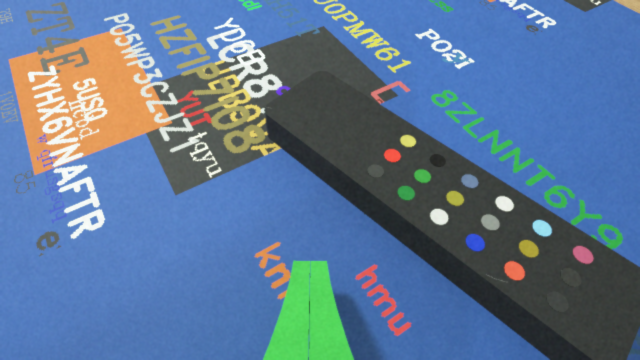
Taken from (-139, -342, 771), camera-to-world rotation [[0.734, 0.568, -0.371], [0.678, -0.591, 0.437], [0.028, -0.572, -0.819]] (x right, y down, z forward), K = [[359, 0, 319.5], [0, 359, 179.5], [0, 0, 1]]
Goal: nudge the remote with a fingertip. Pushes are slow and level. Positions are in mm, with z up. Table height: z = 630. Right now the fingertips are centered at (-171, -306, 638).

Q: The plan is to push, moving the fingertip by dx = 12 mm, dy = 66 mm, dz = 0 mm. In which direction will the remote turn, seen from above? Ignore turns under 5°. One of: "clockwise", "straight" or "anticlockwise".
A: straight

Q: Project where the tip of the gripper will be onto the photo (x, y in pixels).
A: (430, 189)

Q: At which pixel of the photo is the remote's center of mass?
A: (424, 193)

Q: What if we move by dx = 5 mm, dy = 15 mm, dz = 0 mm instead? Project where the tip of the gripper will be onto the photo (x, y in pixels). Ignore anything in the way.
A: (345, 258)

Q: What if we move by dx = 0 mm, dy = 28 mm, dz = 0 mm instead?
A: (355, 230)

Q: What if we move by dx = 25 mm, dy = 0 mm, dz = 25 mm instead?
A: (371, 303)
